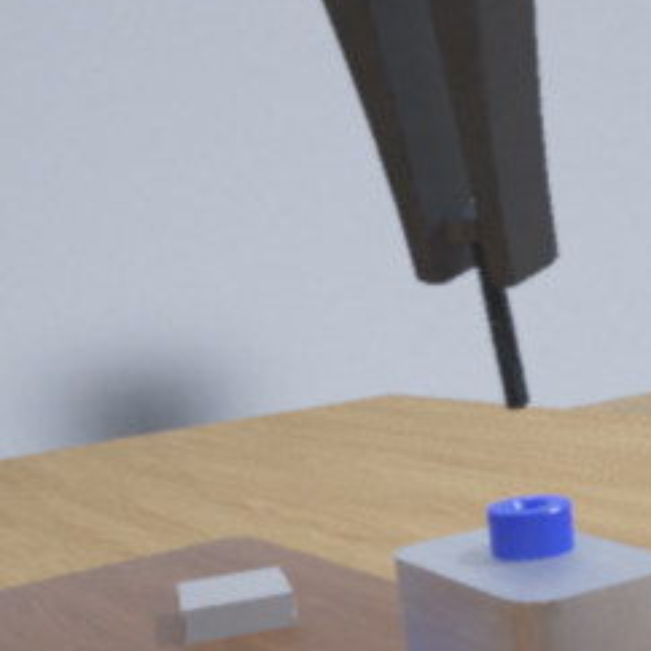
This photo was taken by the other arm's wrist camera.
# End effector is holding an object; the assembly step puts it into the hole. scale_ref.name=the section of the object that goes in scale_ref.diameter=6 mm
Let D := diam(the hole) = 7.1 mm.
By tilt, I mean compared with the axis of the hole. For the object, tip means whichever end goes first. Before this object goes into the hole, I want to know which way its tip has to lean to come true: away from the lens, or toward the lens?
Toward the lens
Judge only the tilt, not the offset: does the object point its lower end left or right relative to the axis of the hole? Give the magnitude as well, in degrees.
Right, 6°
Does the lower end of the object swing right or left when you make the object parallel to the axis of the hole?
Left
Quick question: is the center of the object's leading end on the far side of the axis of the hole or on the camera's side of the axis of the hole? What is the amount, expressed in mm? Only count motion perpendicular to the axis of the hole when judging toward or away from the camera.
Can't tell exactly from this view: somewhere between 4.0 mm to the camera's side and 8.0 mm to the far side. I'd look again from closer, or from another side.
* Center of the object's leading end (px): (518, 405)
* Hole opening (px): (528, 504)
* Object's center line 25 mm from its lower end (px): (495, 295)
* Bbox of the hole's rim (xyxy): [513, 500, 544, 508]
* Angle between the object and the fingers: 0°
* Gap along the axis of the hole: 22.4 mm
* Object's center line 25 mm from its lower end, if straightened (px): (506, 289)
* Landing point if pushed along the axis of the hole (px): (528, 505)
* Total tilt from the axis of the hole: 15°
